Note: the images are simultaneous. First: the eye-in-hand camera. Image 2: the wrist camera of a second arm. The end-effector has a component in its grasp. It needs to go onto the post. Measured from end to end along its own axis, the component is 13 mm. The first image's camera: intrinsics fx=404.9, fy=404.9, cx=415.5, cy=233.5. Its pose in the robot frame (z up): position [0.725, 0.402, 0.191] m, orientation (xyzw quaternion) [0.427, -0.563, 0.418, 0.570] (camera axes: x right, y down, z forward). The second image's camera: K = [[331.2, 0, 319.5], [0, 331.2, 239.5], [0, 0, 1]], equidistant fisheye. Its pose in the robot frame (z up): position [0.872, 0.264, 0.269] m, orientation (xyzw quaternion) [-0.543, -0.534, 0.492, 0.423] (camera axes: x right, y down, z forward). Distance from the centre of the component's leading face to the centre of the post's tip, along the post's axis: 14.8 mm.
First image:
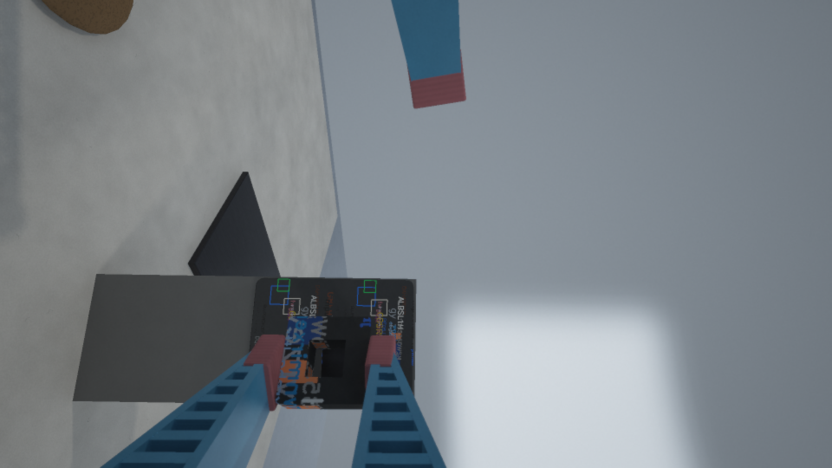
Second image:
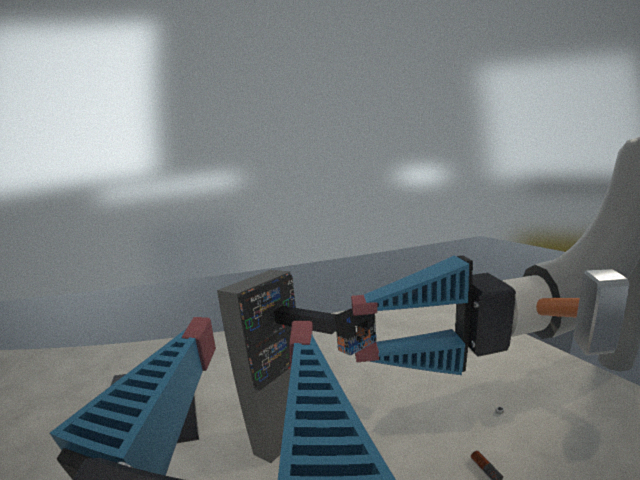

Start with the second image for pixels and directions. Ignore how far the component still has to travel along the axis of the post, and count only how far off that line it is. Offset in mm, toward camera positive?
1 mm
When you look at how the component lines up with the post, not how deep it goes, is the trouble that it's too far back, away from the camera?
No
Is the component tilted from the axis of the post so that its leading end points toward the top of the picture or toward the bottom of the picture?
Up
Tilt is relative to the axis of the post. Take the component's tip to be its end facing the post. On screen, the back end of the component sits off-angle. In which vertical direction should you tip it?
Up
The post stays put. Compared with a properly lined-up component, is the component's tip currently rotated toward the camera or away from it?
The tip is rotated 17° away from the camera.
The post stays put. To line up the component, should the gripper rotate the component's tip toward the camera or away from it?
Rotate the tip 17° toward the camera.
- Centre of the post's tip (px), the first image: x=336, y=365
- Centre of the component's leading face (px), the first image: x=331, y=366
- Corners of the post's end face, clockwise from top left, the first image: x=322, y=349, x=352, y=349, x=351, y=381, x=320, y=381
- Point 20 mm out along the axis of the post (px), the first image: x=326, y=370
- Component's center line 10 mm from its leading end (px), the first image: x=327, y=359
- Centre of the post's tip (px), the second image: x=335, y=324
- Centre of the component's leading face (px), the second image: x=350, y=326
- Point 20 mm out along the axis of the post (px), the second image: x=357, y=327
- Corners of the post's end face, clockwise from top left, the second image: x=330, y=320, x=338, y=314, x=339, y=328, x=331, y=334
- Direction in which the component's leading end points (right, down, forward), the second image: [-0.64, -0.05, 0.77]
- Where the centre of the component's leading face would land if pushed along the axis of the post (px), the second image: x=334, y=324
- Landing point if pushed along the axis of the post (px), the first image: x=338, y=362
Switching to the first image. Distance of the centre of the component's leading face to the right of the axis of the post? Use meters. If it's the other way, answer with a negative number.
0.001
